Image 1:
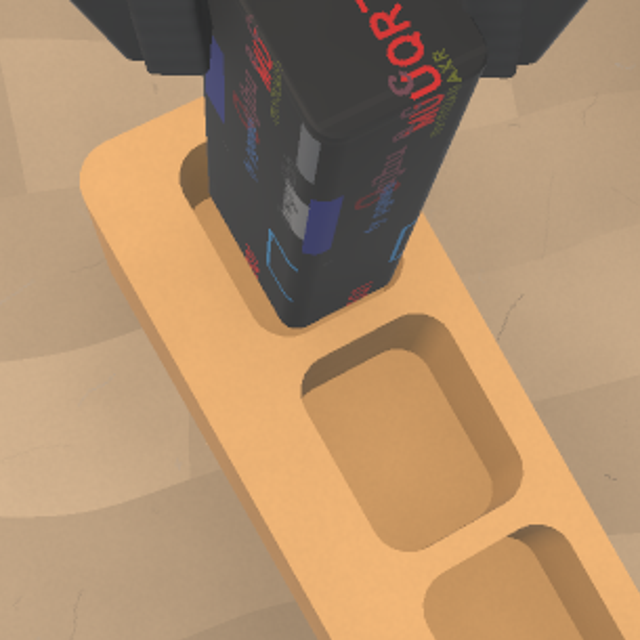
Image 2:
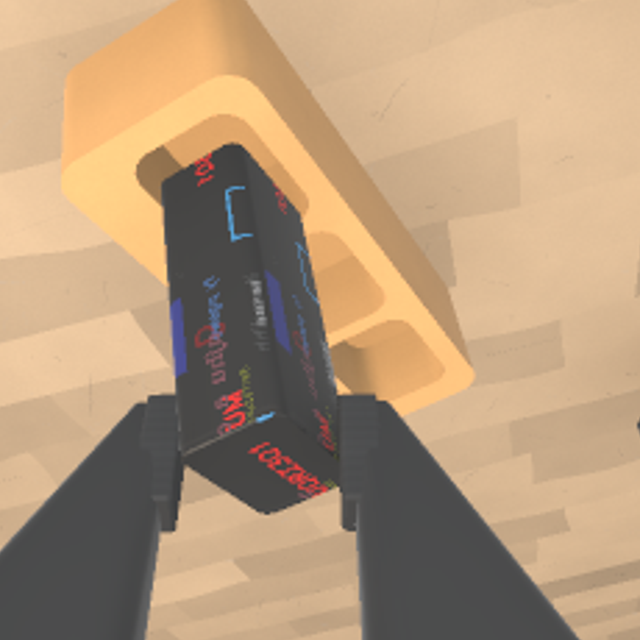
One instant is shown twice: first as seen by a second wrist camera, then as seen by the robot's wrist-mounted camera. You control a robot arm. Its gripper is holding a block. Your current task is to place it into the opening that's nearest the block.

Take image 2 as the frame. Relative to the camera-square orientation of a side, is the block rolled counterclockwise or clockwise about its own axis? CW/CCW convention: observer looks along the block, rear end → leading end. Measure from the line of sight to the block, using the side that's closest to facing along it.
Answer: Counterclockwise
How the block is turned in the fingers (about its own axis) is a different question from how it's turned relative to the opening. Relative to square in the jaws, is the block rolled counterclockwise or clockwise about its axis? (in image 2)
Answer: Counterclockwise
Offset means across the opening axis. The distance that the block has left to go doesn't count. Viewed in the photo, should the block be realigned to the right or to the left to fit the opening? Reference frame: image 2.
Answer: Left
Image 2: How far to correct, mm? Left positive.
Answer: 1 mm
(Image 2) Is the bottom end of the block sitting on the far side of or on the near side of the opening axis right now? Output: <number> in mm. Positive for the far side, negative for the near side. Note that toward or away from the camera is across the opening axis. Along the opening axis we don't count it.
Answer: 2
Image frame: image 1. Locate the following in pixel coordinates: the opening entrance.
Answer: (292,218)
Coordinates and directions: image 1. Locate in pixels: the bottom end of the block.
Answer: (301,231)
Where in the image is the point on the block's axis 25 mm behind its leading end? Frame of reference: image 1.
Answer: (314,153)
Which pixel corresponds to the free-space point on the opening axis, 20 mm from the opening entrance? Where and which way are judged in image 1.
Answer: (299,157)
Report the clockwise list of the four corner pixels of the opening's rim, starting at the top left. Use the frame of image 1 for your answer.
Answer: (164,161), (313,90), (417,274), (271,350)
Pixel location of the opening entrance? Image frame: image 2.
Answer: (225,190)
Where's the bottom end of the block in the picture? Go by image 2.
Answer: (233,202)
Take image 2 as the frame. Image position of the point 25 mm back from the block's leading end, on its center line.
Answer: (247,300)
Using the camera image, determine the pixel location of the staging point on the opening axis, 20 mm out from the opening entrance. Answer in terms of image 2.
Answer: (234,266)
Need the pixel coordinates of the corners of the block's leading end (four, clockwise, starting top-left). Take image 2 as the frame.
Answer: (154,184), (236,136), (306,219), (230,260)
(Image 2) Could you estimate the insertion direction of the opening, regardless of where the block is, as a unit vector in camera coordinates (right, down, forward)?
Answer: [-0.15, -0.79, 0.59]
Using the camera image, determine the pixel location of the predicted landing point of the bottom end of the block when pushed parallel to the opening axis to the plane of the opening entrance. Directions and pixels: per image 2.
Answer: (232,198)
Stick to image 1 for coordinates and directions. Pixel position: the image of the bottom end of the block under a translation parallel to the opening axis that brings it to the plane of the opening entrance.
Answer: (301,234)
